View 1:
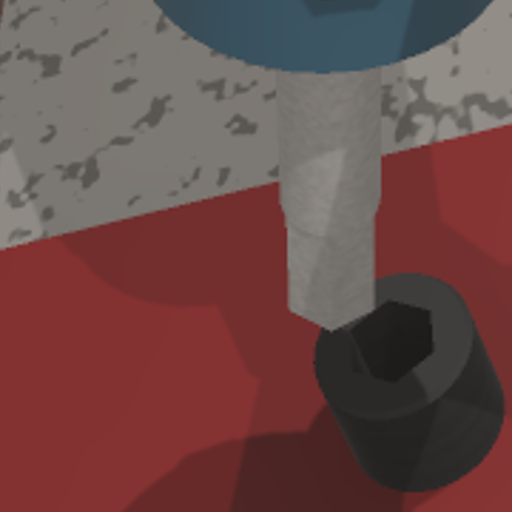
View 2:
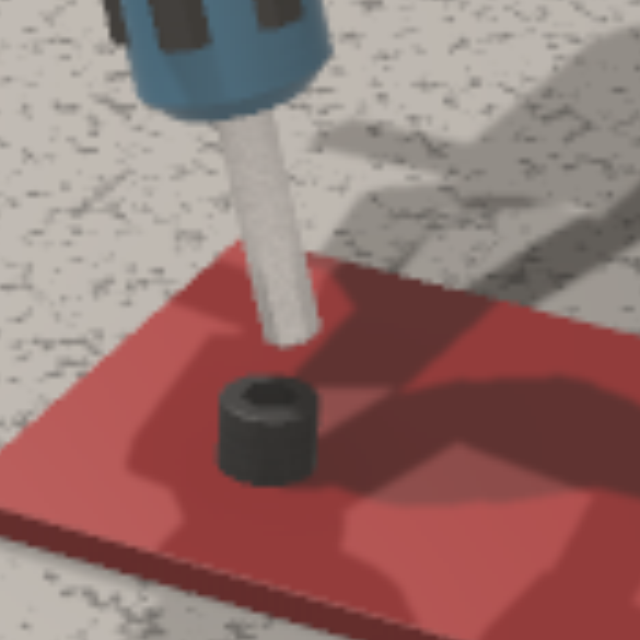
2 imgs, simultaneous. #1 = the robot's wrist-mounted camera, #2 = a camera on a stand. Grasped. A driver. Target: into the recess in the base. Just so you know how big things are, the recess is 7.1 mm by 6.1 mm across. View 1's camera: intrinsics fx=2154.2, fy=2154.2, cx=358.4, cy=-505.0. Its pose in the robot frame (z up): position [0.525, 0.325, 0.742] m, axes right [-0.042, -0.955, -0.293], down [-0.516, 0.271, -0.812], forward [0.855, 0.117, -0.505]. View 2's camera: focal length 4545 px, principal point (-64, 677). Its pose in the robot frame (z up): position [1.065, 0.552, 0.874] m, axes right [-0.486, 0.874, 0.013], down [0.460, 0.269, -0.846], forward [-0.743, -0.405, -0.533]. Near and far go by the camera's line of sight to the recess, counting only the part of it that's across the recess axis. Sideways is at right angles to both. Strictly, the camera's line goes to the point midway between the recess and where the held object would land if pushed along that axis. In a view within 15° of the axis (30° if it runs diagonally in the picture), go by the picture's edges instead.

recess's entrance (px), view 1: (391, 340)
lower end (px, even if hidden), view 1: (332, 293)
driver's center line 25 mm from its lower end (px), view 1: (327, 34)
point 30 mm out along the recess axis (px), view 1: (259, 57)
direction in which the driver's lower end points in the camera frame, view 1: [0.01, 0.85, 0.52]
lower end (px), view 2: (293, 338)
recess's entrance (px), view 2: (270, 395)
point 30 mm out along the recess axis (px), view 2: (283, 168)
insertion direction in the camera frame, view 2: [-0.01, 0.85, 0.53]
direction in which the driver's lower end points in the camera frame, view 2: [0.24, 0.89, 0.39]
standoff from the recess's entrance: 0.78 cm
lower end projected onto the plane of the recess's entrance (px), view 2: (290, 395)
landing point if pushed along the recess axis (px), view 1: (364, 361)
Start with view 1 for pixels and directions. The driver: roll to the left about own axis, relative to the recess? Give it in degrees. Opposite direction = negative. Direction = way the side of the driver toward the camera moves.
2.1
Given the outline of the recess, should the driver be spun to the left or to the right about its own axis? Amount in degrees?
right, 2.1°
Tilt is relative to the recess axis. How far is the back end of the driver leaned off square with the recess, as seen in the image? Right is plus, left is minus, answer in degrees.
15.7°
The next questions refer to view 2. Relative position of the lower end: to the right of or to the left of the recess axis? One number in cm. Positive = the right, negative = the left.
0.24
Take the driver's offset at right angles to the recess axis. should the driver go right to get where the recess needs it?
no
